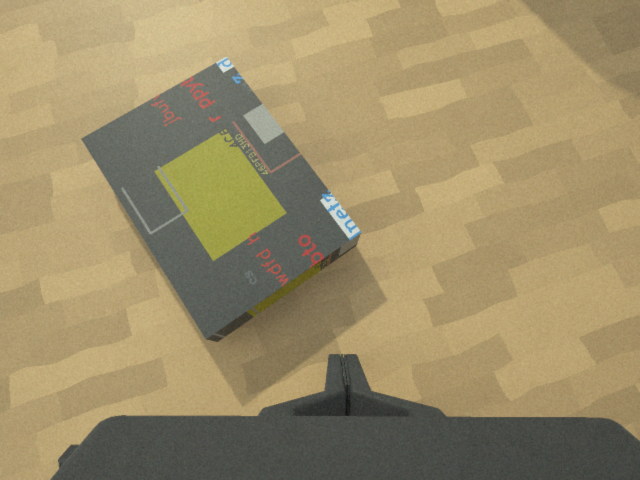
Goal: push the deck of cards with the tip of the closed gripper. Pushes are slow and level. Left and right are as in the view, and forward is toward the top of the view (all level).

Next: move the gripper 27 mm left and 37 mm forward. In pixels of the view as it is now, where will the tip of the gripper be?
(268, 266)

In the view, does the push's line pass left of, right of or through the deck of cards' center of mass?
Through it

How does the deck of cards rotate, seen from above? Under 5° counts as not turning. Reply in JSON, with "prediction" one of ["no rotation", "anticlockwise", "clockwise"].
{"prediction": "no rotation"}

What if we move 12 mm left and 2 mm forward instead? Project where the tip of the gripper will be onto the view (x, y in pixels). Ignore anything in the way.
(307, 364)

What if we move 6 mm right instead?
(360, 370)

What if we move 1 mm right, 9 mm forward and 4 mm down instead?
(343, 345)

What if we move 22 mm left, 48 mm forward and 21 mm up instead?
(279, 219)
